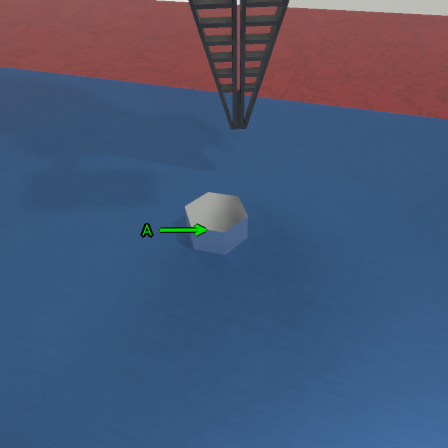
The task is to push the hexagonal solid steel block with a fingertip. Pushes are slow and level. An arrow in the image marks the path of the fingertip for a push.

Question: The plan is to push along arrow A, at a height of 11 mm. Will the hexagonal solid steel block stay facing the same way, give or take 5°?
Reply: No.
